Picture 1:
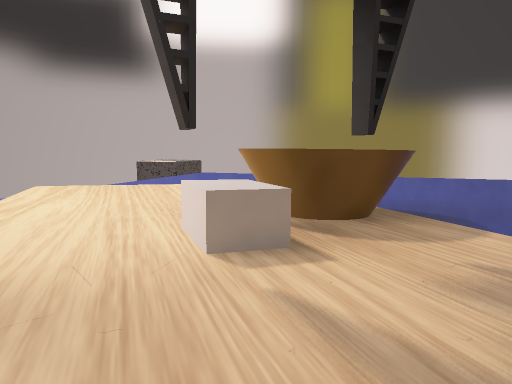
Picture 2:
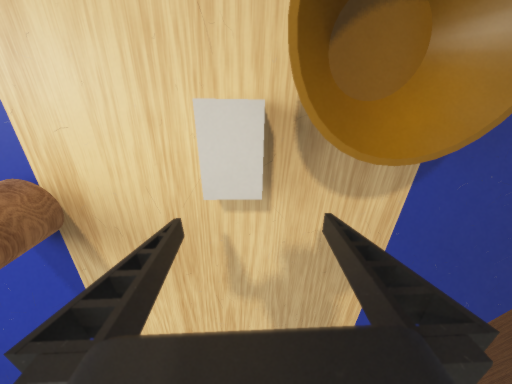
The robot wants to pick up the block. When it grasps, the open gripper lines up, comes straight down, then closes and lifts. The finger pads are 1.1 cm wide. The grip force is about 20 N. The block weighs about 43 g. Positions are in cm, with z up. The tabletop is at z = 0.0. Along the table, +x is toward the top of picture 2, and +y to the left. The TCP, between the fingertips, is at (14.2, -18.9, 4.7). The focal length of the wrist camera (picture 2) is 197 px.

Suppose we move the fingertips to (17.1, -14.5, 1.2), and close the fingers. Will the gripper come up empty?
Yes.
